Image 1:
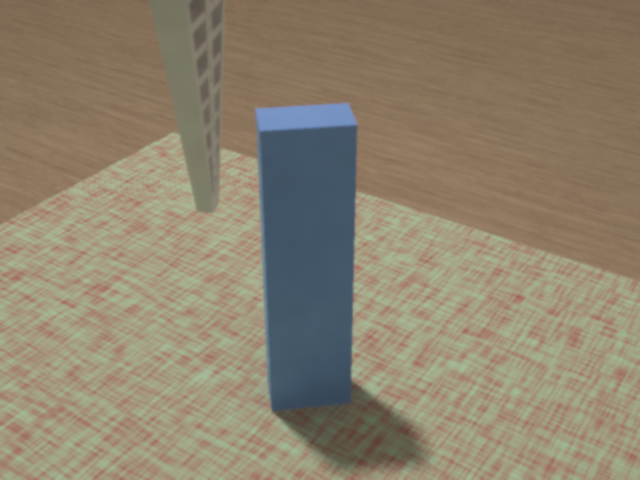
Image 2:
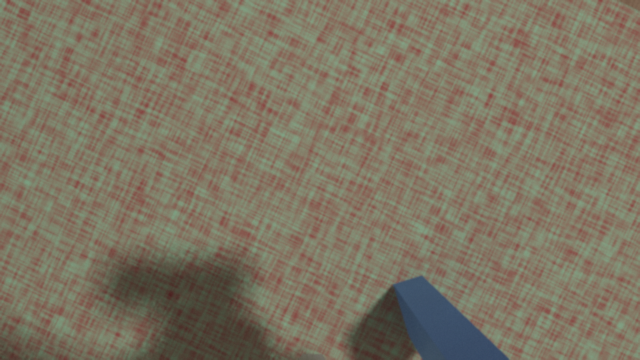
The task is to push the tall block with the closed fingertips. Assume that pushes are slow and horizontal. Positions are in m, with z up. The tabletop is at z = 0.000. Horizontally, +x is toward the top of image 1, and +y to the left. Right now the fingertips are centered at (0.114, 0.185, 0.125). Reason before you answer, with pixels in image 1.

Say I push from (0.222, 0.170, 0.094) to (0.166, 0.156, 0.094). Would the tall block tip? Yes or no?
Center of mass: (307, 268)
Path: (278, 138) to (310, 207)
The push is 0.094 m up, and the edge of the base is 0.009 m past the center of mass.
Tipping takes table friction over about 0.1, and most tables have more.
Answer: Yes
